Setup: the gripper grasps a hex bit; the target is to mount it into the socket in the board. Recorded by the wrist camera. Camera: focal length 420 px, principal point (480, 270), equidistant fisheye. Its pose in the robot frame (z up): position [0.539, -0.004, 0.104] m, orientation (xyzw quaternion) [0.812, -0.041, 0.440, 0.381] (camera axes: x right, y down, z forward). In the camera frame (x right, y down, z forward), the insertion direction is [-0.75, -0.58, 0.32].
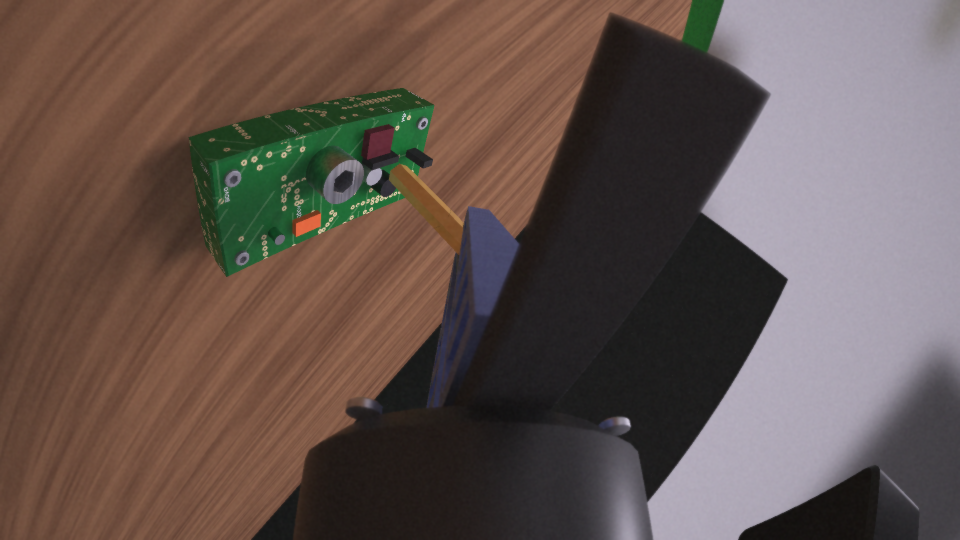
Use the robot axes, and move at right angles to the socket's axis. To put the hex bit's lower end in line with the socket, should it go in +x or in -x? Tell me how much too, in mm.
-x, 15.9 mm
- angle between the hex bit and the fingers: 41°
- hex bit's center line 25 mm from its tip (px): (448, 225)
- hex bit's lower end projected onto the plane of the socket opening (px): (387, 165)
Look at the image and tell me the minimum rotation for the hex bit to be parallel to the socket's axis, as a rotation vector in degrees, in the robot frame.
[-3, 8, 0]
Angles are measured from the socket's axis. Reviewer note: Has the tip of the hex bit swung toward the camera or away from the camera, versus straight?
The tip has swung 4° away from the camera.
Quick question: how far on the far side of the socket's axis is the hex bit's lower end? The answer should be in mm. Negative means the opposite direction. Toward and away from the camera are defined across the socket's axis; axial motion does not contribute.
+11.2
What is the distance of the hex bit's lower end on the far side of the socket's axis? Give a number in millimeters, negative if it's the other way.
+11.2
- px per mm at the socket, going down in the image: 3.7
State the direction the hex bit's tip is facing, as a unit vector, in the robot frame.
[0.14, 0.06, -0.99]
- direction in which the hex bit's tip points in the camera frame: [-0.64, -0.67, 0.38]
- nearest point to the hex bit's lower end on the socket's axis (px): (353, 189)
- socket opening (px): (344, 182)
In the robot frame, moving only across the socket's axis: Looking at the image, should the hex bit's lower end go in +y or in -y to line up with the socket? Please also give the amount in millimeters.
-y, 0.7 mm
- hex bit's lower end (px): (397, 172)
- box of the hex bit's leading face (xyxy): [389, 164, 404, 179]
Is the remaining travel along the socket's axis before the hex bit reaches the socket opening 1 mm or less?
no
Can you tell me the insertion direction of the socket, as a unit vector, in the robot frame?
[0.00, 0.00, -1.00]
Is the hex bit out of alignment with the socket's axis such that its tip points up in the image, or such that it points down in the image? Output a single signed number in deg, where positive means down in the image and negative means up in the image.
-8
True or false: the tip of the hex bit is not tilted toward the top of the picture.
False
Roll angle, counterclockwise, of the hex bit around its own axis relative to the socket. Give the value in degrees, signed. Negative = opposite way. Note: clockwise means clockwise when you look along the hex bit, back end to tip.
+3
